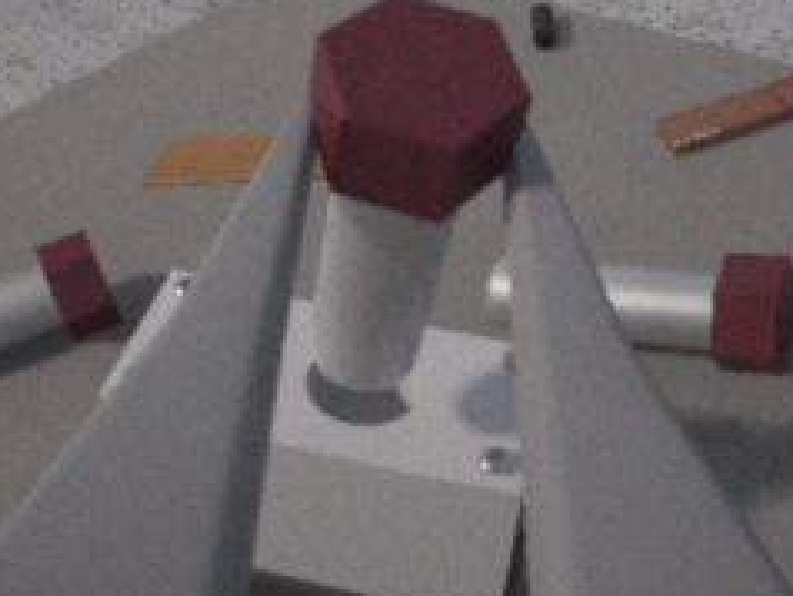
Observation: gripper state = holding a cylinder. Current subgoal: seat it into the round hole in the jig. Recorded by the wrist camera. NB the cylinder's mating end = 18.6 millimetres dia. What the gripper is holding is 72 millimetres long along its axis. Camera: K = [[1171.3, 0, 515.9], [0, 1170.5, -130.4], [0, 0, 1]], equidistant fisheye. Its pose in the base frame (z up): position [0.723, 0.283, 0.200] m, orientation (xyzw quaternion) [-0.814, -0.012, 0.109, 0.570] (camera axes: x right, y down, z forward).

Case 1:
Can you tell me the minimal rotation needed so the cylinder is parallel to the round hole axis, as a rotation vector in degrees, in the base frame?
[-12, -8, 3]
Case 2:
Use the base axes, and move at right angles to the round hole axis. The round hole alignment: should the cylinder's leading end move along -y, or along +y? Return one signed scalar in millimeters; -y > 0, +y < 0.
-6.0
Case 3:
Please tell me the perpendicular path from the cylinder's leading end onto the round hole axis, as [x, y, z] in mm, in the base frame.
[-0.9, 6.0, 0.3]
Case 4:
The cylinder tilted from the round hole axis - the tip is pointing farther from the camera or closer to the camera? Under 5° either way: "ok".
farther
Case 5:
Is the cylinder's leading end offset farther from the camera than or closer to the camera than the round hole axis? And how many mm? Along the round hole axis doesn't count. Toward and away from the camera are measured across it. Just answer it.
closer, 6.1 mm
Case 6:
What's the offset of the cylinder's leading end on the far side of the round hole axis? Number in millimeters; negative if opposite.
-6.1
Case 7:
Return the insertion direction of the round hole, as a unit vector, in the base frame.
[-0.27, 0.00, -0.96]
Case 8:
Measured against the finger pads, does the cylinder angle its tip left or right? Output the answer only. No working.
left
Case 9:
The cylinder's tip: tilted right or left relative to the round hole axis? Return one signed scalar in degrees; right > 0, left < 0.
-5
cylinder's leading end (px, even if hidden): (362, 350)
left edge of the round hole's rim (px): (305, 379)
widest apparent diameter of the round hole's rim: 117 px
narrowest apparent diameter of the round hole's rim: 83 px
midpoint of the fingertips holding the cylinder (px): (411, 130)
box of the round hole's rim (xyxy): [305, 343, 421, 426]
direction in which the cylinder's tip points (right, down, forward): [-0.20, 0.80, 0.57]
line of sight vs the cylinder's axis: 31°
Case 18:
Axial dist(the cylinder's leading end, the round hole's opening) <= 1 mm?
no
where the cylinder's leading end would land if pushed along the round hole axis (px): (360, 407)
